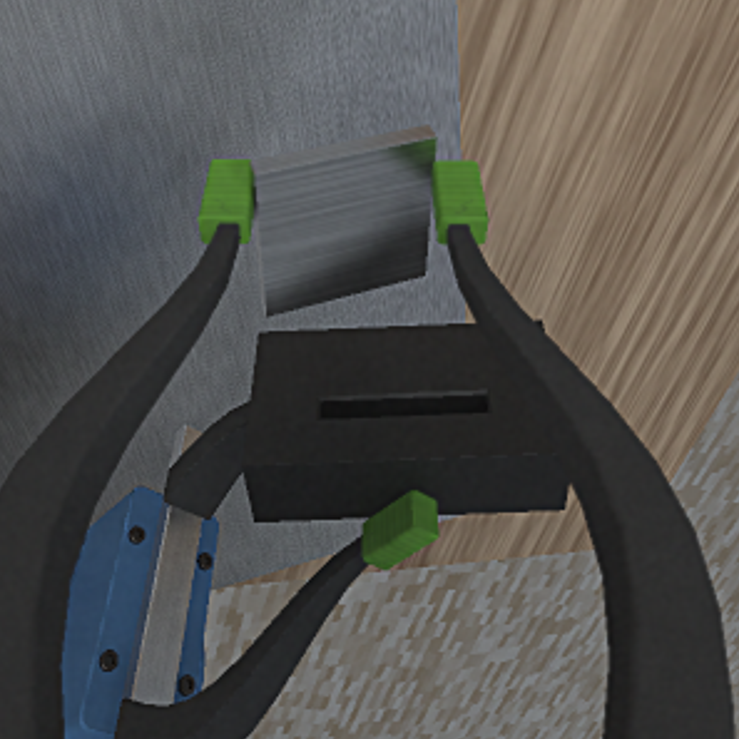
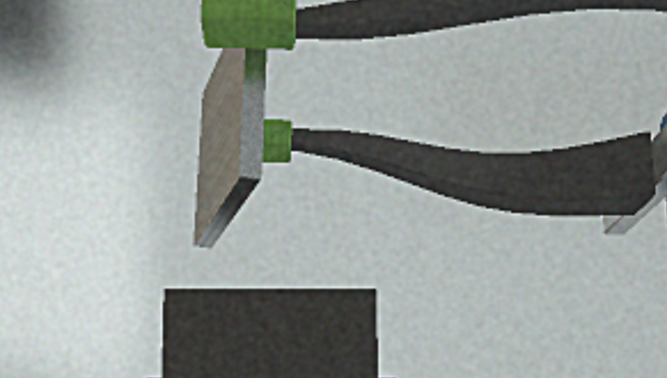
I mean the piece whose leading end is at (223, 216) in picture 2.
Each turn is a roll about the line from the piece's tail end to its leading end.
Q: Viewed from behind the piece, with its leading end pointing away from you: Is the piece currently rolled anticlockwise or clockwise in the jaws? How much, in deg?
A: 19° anticlockwise
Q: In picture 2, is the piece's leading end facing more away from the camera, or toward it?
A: Toward
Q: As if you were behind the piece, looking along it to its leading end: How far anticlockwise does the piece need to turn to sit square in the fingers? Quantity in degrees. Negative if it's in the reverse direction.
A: -19
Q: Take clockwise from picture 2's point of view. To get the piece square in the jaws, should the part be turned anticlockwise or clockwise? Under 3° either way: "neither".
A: Anticlockwise
